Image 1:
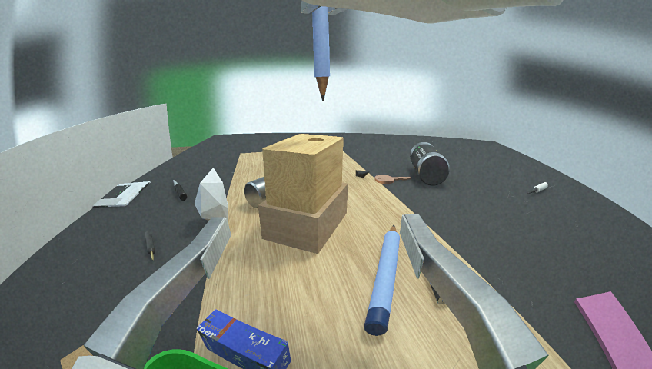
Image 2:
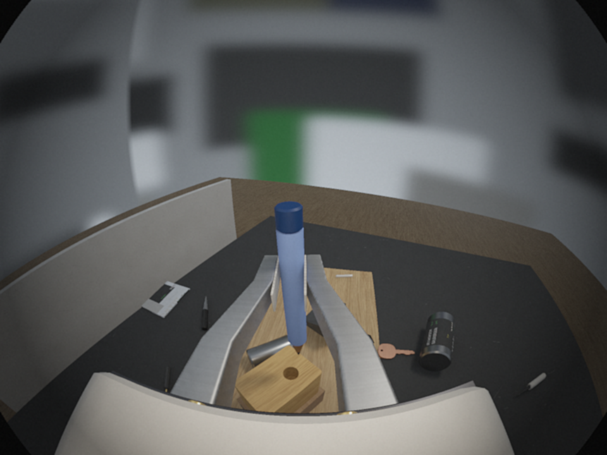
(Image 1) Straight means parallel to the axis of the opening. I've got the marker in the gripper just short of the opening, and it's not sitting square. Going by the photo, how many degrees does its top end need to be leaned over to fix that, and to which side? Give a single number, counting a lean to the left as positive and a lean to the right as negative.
-2°
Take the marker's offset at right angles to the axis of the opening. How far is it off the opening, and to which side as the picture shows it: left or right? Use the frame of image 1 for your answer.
6.4 mm to the right
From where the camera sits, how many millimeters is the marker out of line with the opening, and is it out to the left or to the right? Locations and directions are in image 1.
6.4 mm, to the right
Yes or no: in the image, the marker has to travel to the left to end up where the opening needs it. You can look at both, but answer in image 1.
Yes
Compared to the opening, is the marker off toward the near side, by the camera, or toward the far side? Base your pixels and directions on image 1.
Toward the far side, 3.2 mm.
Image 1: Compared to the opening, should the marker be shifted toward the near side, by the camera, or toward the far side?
Toward the near side, 3.2 mm.
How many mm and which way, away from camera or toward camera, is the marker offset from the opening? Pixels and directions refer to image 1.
3.2 mm away from the camera.
